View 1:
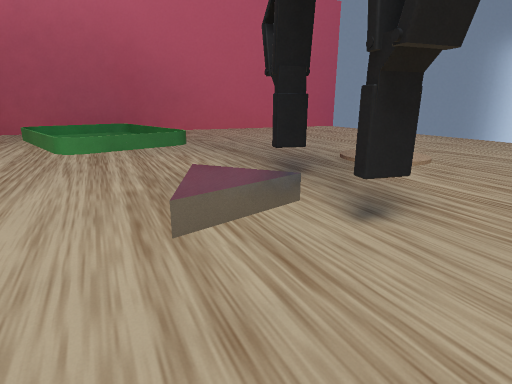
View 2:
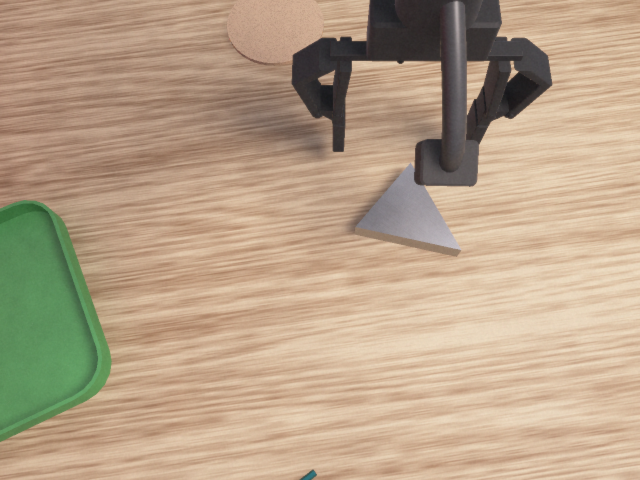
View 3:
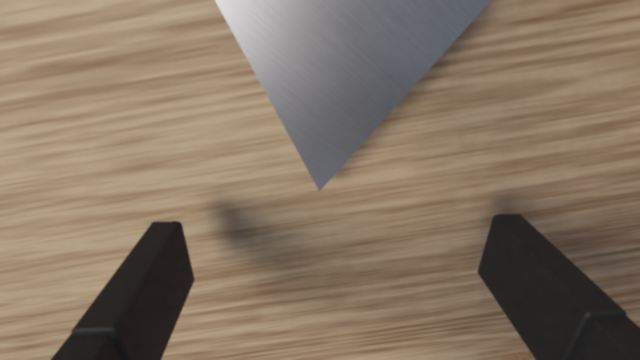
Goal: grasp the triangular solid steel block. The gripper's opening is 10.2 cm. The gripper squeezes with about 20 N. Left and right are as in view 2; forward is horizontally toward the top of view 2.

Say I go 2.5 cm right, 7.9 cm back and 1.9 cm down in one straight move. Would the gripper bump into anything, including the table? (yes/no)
yes
